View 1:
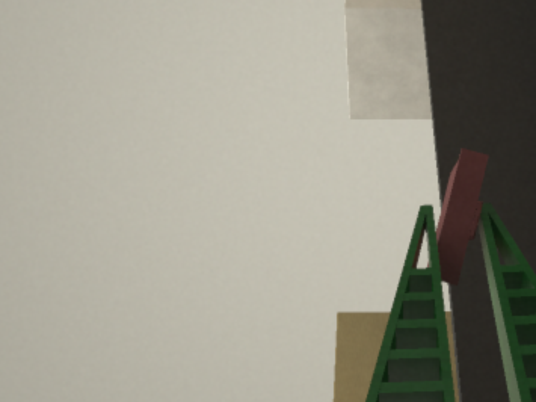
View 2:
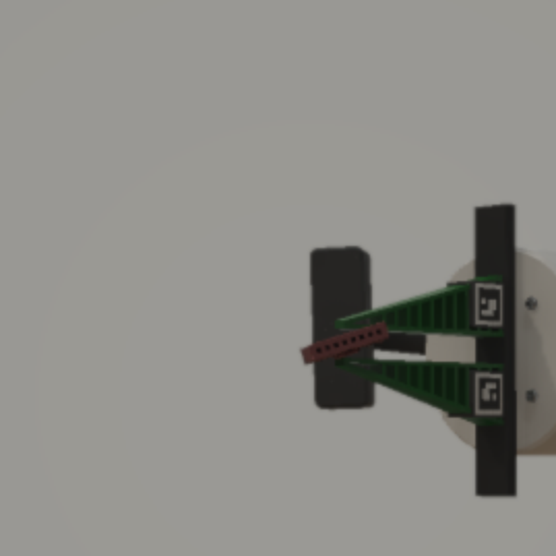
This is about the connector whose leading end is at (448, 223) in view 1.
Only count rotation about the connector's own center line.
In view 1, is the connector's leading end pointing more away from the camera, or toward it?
away
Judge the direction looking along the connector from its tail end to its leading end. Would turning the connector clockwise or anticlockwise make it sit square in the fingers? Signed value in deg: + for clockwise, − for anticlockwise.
-17.4
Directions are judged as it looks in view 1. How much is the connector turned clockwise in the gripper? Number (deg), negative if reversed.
+17.4
